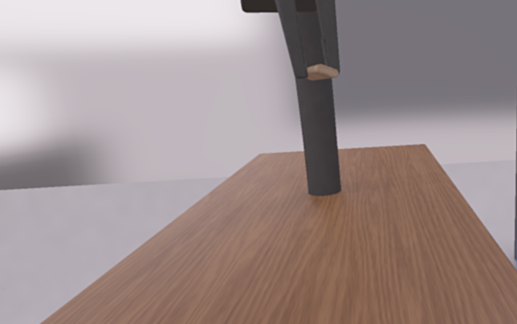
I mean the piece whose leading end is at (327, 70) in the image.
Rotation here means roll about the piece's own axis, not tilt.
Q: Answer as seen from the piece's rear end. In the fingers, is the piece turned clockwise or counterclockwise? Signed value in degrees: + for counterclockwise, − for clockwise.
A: 21
